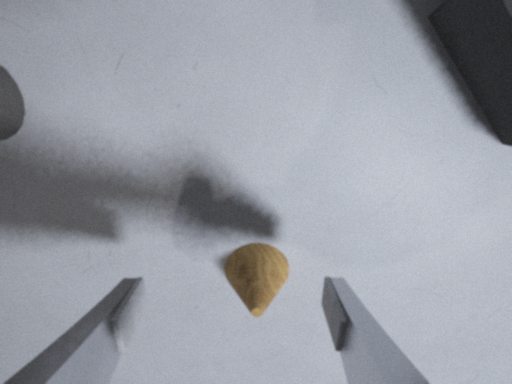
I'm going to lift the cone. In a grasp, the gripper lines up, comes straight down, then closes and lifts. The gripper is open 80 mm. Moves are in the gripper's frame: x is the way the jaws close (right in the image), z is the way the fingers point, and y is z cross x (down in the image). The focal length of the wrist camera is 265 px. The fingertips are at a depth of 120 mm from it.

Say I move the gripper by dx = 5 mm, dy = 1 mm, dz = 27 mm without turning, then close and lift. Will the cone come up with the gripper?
No.
